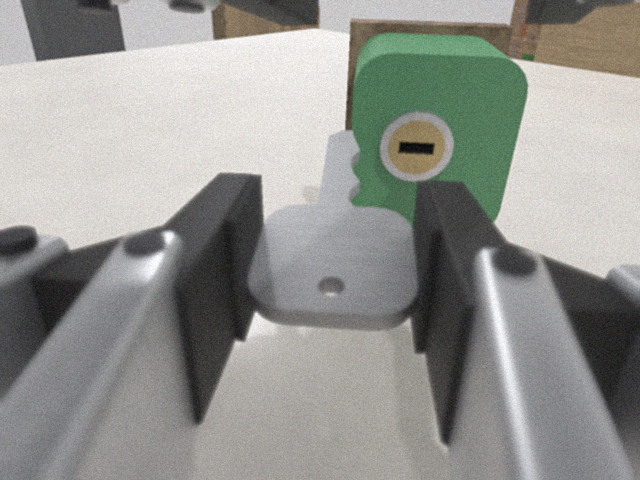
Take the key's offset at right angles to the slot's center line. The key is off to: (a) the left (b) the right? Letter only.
a
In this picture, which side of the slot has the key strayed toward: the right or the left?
It has strayed toward the left.
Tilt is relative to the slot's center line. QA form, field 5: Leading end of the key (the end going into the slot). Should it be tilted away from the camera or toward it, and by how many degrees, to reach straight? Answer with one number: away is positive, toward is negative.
9°
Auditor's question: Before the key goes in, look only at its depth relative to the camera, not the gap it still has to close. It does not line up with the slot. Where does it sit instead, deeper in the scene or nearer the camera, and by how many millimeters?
Nearer the camera, 7.9 mm
